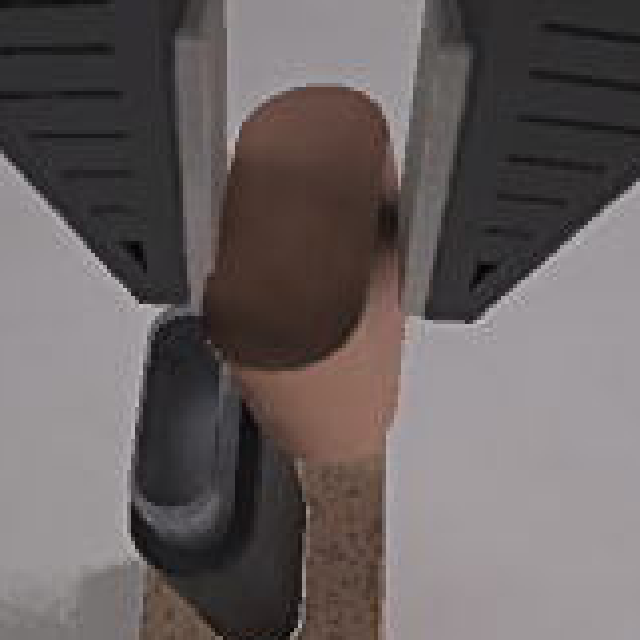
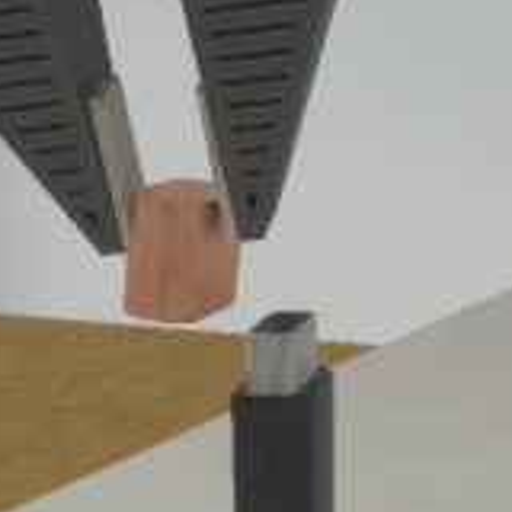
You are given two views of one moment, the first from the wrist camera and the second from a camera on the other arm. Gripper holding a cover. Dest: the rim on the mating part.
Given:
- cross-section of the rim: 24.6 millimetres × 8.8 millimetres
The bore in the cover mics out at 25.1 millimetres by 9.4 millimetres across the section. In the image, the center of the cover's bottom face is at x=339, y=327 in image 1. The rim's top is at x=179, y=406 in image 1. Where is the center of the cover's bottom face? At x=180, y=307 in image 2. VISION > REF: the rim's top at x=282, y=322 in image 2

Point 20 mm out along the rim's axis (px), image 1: x=131, y=310
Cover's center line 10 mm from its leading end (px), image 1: x=319, y=275
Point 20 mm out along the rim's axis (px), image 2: x=280, y=205
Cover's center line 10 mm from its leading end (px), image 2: x=185, y=248
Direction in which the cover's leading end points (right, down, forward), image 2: [-0.11, 0.93, 0.34]
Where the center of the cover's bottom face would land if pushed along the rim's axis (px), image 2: x=181, y=327
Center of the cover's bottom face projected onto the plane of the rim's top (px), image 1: x=341, y=343

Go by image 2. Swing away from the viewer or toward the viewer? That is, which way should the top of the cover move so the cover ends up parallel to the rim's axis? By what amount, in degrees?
2° away

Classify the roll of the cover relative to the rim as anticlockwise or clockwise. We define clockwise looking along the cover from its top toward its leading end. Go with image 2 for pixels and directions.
Clockwise

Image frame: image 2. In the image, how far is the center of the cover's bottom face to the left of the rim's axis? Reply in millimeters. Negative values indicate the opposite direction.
17

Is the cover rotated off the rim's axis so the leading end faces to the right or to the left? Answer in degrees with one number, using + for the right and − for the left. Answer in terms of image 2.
-7

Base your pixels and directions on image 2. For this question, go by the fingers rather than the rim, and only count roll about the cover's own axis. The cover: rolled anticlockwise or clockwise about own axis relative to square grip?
Clockwise

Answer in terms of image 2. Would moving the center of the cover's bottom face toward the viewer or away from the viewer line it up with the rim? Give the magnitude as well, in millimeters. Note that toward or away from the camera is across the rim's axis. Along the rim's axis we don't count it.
3 mm away

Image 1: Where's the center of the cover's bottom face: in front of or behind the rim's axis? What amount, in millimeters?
2 mm behind

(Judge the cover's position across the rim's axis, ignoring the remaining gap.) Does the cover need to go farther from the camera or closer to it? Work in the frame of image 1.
Closer to the camera, by 2 mm.

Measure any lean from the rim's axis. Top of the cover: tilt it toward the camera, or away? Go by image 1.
Toward
